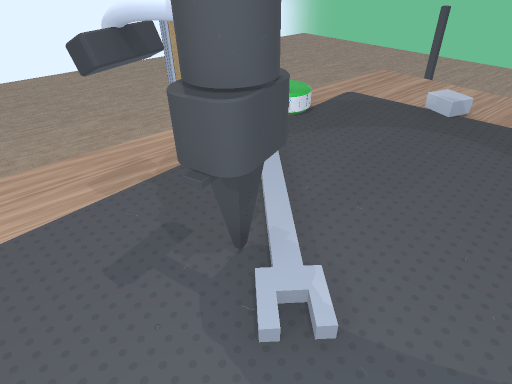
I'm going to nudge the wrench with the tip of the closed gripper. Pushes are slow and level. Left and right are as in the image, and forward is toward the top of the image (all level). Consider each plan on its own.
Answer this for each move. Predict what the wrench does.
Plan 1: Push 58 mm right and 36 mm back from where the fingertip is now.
It slides, and turns counterclockwise by about 15° (seen from above).
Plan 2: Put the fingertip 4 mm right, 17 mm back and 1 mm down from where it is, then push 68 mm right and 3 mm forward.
It slides, and turns counterclockwise by about 20° (seen from above).
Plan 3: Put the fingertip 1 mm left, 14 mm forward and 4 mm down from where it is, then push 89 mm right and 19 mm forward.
It slides, and turns counterclockwise by about 25° (seen from above).
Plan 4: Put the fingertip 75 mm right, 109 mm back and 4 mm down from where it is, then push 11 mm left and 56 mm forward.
It slides along with almost no turn.
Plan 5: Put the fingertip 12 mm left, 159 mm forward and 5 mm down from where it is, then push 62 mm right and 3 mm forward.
It slides, and turns clockwise by about 10° (seen from above).
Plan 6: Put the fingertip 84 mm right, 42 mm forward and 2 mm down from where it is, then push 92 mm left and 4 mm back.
It slides, and turns clockwise by about 20° (seen from above).
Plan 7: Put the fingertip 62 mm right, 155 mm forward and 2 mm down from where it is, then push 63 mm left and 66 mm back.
It slides, and turns counterclockwise by about 20° (seen from above).
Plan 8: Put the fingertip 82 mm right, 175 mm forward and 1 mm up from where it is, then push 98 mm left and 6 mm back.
It slides, and turns counterclockwise by about 20° (seen from above).
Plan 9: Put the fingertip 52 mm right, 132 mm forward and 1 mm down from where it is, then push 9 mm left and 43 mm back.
It slides along with almost no turn.
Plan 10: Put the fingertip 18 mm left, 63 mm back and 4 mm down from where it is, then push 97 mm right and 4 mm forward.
It slides, and turns counterclockwise by about 25° (seen from above).
